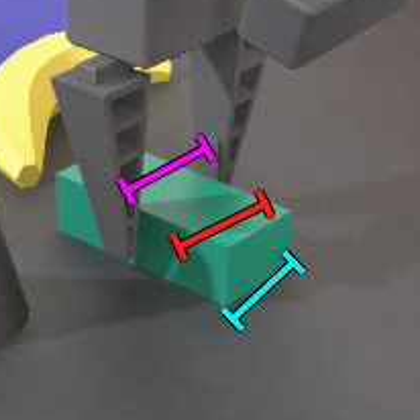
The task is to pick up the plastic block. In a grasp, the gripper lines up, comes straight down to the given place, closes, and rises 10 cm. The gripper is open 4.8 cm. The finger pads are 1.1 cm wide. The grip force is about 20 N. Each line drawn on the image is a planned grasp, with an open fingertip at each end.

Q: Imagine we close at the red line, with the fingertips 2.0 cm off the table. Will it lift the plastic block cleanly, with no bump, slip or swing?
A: Yes.
